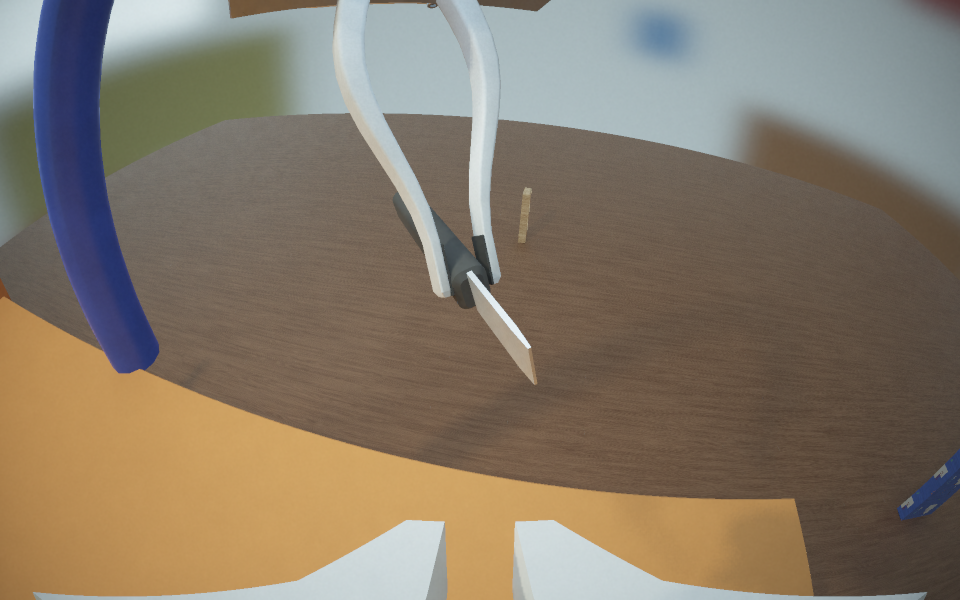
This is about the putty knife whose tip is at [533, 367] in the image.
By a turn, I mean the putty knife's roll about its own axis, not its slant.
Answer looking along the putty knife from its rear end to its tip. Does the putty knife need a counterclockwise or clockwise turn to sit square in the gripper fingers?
Counterclockwise
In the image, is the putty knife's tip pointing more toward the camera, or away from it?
Toward
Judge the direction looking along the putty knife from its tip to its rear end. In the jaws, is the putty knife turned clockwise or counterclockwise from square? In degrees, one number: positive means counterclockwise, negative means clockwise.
16
